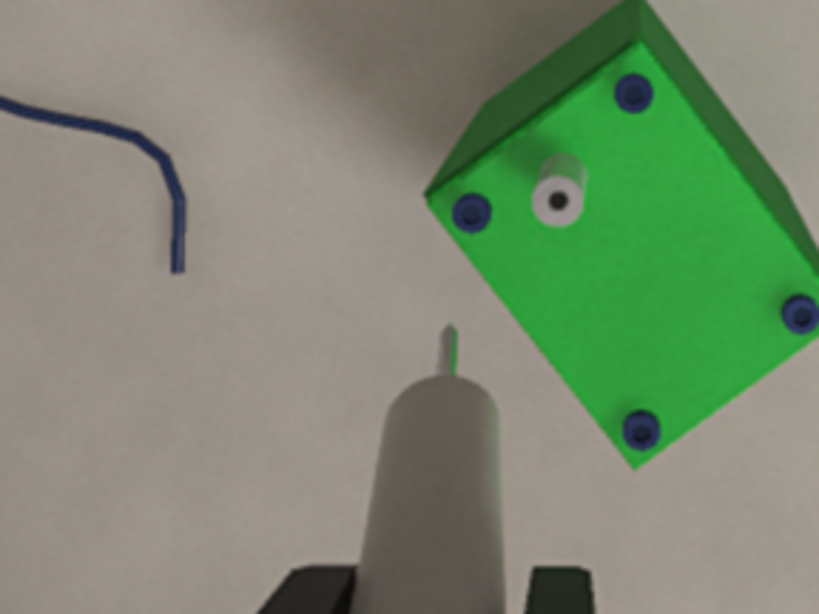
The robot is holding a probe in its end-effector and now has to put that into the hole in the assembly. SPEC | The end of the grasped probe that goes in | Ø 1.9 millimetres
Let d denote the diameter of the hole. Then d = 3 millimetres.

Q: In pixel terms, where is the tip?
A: (450, 323)
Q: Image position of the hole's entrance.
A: (557, 201)
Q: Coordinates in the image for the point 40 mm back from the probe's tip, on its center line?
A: (430, 588)
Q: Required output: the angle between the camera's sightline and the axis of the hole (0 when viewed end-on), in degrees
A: 17°
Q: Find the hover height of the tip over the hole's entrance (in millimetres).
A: 45.0 mm
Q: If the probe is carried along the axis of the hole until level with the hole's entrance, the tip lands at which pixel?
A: (501, 197)
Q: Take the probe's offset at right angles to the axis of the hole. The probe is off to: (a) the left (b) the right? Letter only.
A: a
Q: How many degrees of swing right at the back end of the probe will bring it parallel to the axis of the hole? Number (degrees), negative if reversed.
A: -8
